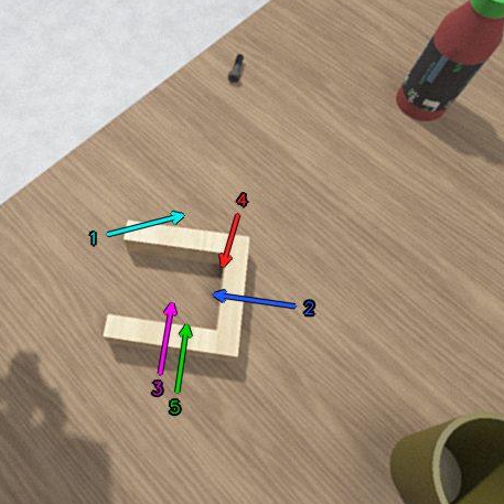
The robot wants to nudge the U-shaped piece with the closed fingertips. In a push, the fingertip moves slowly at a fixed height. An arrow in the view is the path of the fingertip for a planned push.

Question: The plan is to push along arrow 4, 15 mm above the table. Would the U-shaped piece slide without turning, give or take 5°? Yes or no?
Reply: No
